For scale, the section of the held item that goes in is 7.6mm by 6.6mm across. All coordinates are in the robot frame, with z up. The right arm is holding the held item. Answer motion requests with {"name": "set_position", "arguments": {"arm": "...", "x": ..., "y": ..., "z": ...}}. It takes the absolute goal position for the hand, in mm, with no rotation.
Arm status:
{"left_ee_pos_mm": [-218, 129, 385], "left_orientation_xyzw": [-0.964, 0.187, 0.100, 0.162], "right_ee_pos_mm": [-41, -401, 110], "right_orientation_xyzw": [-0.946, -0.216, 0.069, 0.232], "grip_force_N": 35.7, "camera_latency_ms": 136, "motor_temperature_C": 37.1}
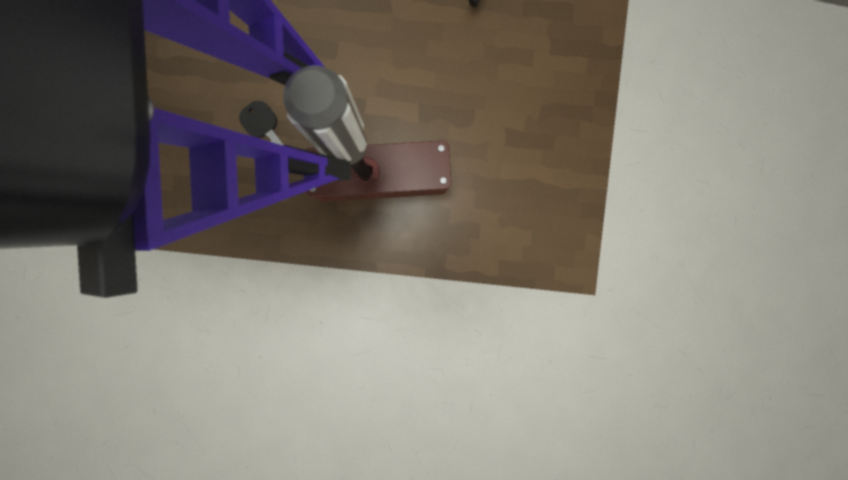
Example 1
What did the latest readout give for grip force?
35.7 N
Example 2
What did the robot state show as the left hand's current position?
[-218, 129, 385]
